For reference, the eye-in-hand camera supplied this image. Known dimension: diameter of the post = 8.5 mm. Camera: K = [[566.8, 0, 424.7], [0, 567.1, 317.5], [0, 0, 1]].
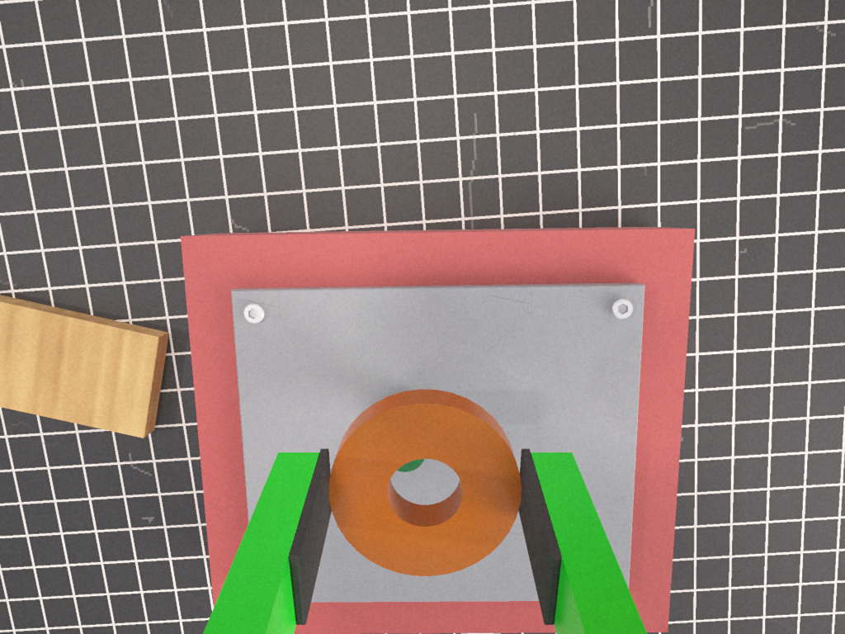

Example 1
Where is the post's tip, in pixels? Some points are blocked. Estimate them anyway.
[404, 452]
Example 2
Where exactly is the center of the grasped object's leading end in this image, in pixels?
[425, 473]
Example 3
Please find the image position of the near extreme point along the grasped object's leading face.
[431, 388]
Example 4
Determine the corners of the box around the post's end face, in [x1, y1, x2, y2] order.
[383, 432, 425, 471]
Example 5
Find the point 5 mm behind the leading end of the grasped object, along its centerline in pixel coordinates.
[425, 490]
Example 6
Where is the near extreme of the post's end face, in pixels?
[406, 432]
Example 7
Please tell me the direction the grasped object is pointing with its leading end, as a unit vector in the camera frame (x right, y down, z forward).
[0.00, -0.24, 0.97]
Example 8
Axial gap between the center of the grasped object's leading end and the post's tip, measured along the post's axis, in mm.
22.4 mm
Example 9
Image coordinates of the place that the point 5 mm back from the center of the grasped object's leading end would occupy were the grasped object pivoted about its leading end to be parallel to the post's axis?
[424, 488]
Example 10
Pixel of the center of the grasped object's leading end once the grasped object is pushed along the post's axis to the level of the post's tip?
[426, 422]
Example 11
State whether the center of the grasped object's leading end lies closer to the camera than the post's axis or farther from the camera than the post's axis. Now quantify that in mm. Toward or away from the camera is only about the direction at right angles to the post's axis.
Closer, 6.5 mm
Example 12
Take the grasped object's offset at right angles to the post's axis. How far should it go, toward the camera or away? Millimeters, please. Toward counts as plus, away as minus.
-6.5 mm
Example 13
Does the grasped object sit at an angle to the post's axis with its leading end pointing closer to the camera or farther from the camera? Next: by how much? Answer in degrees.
Closer, 4°
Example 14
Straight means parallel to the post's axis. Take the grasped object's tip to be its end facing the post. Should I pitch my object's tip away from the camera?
Yes.
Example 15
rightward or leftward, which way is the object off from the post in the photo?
rightward
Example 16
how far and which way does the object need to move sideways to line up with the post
3.9 mm left
